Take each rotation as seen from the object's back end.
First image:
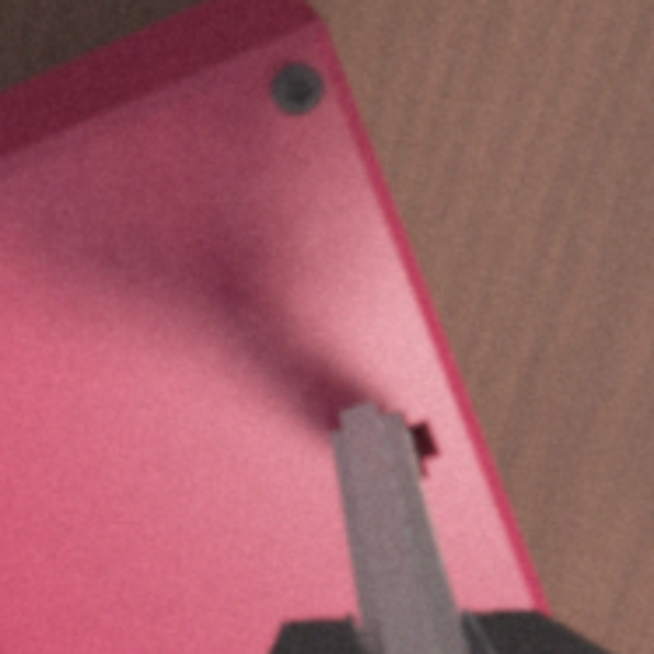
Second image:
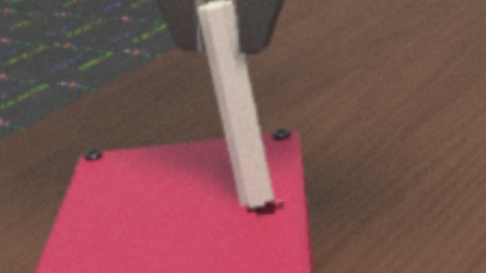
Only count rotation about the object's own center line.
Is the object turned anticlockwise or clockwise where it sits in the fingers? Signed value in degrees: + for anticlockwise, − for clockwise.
21
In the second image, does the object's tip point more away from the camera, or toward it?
away
